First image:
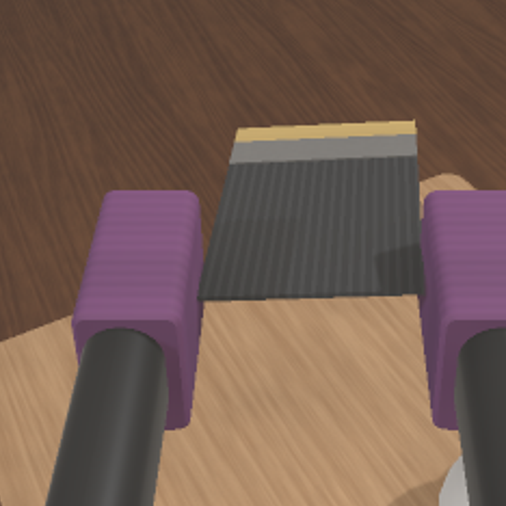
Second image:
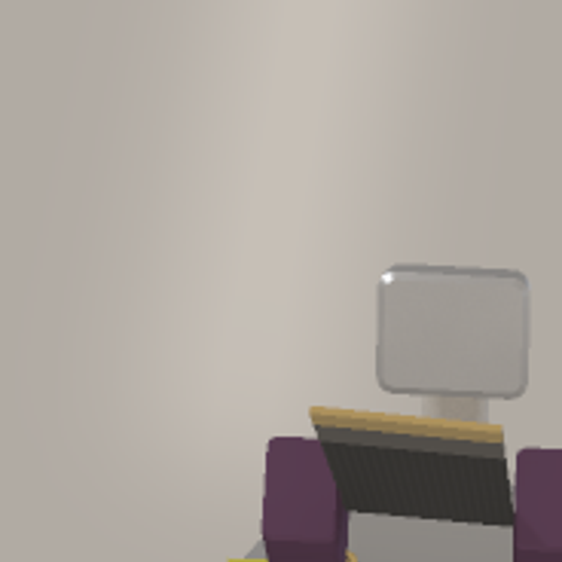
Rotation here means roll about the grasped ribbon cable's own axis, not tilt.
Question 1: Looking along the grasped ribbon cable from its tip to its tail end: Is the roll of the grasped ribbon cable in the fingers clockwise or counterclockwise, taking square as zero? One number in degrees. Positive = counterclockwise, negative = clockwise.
-5

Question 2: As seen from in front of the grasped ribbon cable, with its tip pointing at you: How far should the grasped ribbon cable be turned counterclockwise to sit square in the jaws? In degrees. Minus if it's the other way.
5

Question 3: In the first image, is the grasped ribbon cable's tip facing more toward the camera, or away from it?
Away

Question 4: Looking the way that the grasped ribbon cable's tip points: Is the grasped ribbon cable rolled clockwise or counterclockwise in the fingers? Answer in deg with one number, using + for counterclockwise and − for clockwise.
5

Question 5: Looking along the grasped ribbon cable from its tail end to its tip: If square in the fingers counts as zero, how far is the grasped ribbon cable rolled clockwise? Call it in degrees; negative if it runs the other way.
-5
